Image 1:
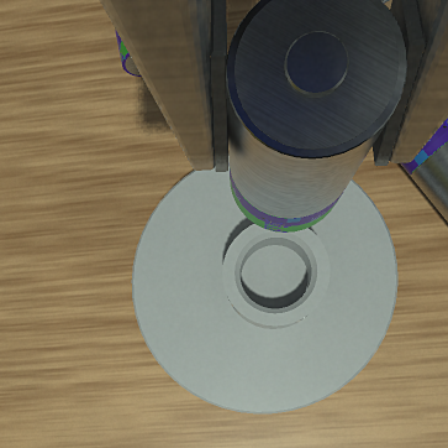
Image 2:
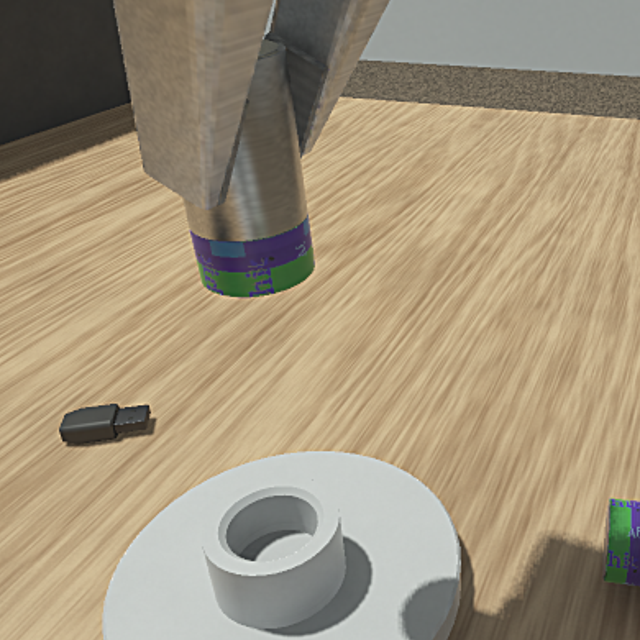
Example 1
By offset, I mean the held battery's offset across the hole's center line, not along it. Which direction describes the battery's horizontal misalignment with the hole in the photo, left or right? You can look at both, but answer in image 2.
Right
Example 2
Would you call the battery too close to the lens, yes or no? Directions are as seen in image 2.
Yes
